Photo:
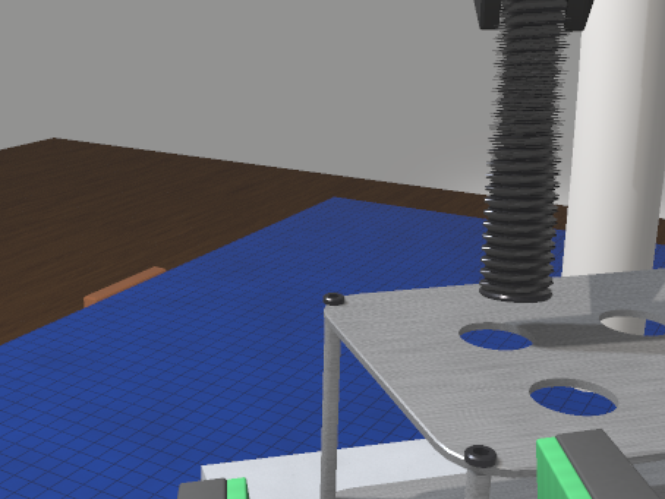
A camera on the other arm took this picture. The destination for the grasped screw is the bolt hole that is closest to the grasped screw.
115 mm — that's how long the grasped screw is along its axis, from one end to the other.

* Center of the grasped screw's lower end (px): (514, 295)
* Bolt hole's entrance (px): (496, 335)
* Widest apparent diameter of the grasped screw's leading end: 69 px
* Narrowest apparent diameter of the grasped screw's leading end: 14 px
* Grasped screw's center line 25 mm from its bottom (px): (520, 204)
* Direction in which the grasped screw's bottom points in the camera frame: [-0.01, 0.98, 0.19]
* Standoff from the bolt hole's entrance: 11 mm
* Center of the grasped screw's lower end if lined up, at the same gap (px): (499, 297)
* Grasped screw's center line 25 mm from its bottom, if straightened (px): (523, 206)
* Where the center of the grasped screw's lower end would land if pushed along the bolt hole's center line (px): (511, 333)
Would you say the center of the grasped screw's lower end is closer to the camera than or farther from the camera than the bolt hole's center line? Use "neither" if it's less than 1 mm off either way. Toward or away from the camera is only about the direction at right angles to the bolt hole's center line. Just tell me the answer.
Farther
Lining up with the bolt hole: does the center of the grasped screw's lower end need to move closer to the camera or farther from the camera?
Closer
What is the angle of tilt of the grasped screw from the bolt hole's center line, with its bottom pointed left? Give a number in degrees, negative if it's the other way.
-1
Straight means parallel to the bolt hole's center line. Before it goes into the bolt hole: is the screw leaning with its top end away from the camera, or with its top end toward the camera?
away
